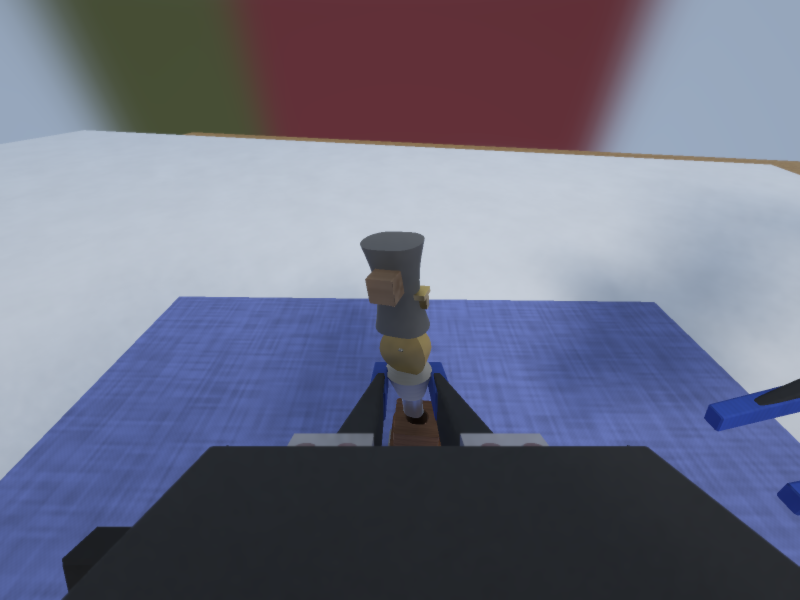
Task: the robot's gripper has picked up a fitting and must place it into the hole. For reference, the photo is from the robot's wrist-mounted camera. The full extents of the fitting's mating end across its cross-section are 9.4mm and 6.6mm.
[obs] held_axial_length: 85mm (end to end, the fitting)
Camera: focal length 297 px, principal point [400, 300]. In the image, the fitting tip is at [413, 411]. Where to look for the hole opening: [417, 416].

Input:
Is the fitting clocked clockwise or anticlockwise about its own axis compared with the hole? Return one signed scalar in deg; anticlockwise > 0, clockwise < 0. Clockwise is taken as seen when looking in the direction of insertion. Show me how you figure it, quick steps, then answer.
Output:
Across its bottom, its midline runs from [404, 409] to [422, 413]
Matched to the hole, that would run from [404, 411] to [423, 411]
So it's rolled about 15° clockwise
So: -15
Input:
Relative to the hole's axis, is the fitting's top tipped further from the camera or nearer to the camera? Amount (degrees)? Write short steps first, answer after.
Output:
If it were straight, the fitting would be seen about 31° from end-on
It's seen about 37° from end-on
Its top leans 37 - 31 = 6° further from the camera, so its bottom points nearer to the camera
So: further, 6°
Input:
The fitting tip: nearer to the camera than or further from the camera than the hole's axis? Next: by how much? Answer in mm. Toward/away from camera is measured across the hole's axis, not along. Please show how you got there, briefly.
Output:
Bottom at [413, 411], hole at [417, 416]
Gap along the axis ≈ 3.0 mm
Pushed straight in, it lands at [413, 414]
Its miss has a component of 1.1 px further from the camera
Scale that way ≈ 1.96 px/mm
Offset = 1.1 / 1.96 = 0.6 mm
So: further, 0.6 mm
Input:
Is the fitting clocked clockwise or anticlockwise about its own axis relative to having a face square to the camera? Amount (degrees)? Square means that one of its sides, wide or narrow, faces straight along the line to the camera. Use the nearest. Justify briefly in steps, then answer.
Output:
Across its bottom, its midline runs from [404, 409] to [422, 413]
Square to the camera, that would run from [404, 412] to [422, 410]
So it's rolled about 25° clockwise
So: clockwise, 25°
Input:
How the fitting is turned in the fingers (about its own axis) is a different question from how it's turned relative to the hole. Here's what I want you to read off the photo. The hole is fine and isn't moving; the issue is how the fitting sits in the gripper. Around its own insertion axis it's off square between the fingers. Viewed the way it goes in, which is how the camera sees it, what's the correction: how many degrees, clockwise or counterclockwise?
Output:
21 degrees counterclockwise
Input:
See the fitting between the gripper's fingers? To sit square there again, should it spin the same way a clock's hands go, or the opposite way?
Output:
It should spin the opposite way to a clock's hands, by 21°.
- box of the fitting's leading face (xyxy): [404, 405, 422, 418]
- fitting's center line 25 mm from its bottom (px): [408, 373]
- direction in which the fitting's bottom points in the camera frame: [0.11, 0.84, 0.54]
